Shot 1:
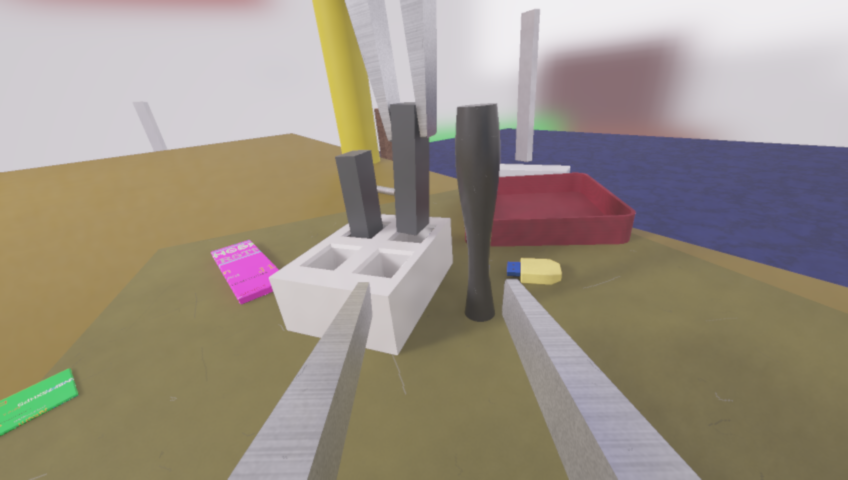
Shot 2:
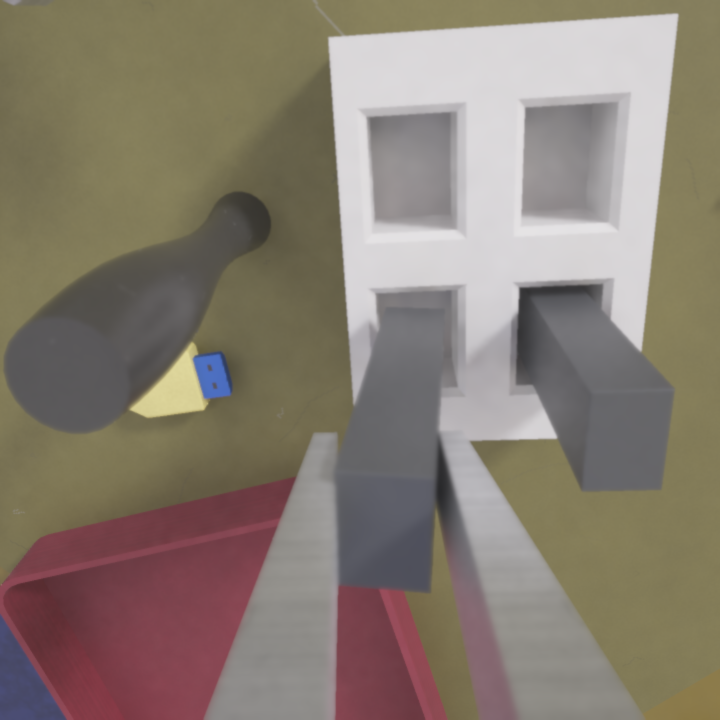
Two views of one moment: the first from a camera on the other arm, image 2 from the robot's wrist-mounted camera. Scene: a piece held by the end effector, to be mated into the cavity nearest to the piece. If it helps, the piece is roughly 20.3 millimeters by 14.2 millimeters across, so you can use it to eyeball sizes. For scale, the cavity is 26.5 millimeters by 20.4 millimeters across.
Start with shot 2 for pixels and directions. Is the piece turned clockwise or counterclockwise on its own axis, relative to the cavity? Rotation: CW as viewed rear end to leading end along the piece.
clockwise
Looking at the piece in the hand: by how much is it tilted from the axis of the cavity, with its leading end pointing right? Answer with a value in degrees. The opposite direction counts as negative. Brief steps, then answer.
Leading end at (414, 346)
50 mm back along its center line: (397, 448)
If it were straight, that would be at (422, 448)
The difference has a component of 24.3 px left
At about 5.63 px/mm, that's 24.3 / 5.63 = 4.3 mm
Its rear end leans asin(4.3 / 50) = 5° that way, so its leading end points right
Answer: 5
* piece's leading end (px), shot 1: (413, 227)
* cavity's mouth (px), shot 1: (413, 232)
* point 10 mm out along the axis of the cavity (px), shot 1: (411, 218)
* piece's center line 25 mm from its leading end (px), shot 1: (412, 190)
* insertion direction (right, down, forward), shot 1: [0.09, 0.90, 0.43]
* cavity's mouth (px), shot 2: (417, 344)
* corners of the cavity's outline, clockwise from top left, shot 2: (374, 295), (458, 291), (458, 390), (379, 392)
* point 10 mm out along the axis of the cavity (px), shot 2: (419, 359)
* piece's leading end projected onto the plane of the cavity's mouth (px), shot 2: (414, 341)
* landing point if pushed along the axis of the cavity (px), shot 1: (413, 232)
